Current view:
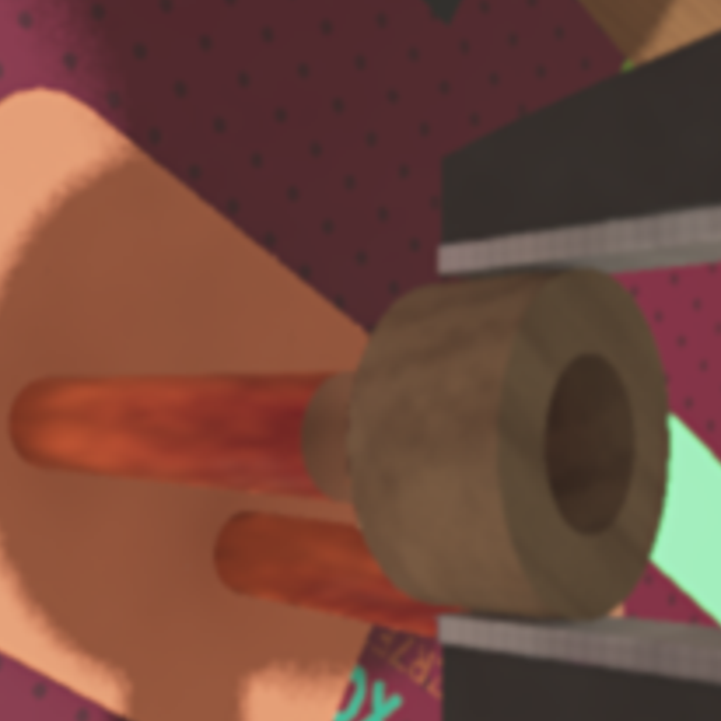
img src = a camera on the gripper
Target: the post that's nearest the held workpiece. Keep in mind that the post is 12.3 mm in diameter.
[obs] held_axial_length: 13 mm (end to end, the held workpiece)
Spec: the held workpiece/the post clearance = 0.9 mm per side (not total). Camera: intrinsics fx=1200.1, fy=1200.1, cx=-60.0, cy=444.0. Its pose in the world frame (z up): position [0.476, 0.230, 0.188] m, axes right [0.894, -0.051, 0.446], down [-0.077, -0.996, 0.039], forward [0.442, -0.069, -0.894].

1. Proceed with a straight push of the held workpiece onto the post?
Not yet. Swing the held workpiece's back end 2° down in the image and 9° toward the camera, pivoting on its leading end. Then slide it straight on.
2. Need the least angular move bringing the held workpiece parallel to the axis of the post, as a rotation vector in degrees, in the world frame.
[1, -10, 0]
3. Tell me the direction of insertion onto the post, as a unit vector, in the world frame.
[0.00, 0.00, -1.00]
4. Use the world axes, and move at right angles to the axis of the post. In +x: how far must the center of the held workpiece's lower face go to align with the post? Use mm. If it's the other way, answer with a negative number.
-0.3
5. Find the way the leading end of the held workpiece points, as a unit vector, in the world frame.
[-0.17, -0.03, -0.99]
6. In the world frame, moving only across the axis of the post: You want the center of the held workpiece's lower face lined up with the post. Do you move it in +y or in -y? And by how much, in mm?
0.3 mm +y
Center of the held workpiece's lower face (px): [441, 444]
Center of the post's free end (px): [351, 437]
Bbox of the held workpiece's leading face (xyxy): [344, 284, 523, 603]
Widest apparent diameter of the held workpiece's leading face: 319 px
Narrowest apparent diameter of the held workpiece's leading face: 179 px
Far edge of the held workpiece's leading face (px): [524, 449]
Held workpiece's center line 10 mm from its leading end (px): [558, 444]
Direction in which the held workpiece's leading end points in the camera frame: [-0.59, 0.00, 0.81]
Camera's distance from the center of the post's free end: 11.8 cm
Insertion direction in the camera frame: [-0.45, -0.04, 0.89]
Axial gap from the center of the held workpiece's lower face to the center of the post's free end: 9.9 mm
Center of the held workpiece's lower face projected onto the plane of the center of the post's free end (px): [353, 440]
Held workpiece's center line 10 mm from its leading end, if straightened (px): [546, 449]
